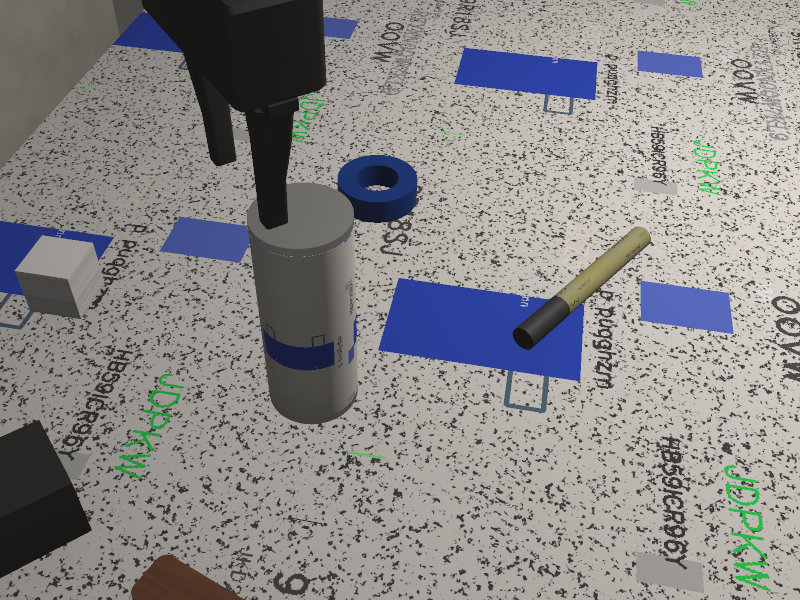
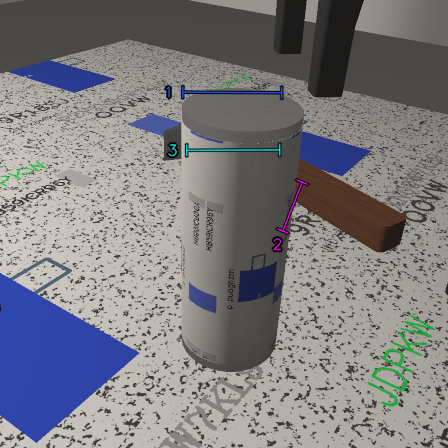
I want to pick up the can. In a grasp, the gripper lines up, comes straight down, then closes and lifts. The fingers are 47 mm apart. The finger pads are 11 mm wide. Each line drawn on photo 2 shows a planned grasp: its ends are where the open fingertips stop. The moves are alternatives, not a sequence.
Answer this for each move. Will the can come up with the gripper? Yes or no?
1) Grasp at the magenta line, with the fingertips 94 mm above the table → No
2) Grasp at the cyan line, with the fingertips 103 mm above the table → No
